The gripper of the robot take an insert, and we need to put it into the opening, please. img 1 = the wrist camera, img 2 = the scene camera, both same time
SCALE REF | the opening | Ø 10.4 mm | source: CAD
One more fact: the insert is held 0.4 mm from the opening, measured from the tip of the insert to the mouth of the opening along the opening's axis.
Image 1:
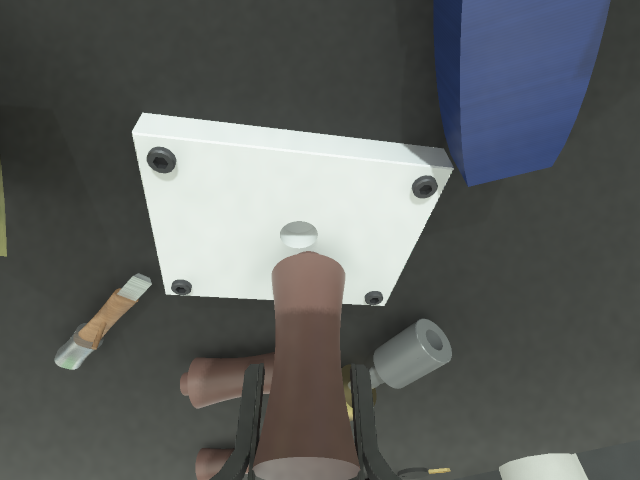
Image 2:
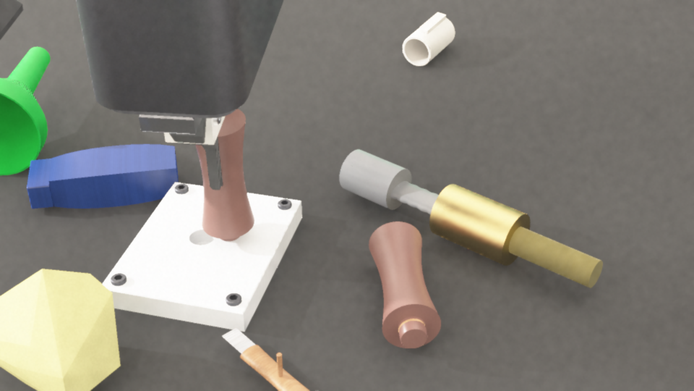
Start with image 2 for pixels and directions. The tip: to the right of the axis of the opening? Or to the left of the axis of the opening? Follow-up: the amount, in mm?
right, 10.9 mm
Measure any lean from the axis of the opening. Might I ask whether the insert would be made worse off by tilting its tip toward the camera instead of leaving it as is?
No
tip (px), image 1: (308, 261)
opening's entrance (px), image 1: (298, 235)
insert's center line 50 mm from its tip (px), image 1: (306, 450)
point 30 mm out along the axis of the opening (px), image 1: (301, 332)
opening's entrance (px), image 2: (202, 237)
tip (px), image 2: (229, 234)
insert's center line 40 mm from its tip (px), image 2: (220, 151)
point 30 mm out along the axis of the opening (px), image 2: (194, 174)
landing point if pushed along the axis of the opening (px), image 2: (229, 234)
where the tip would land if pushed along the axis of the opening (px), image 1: (308, 260)
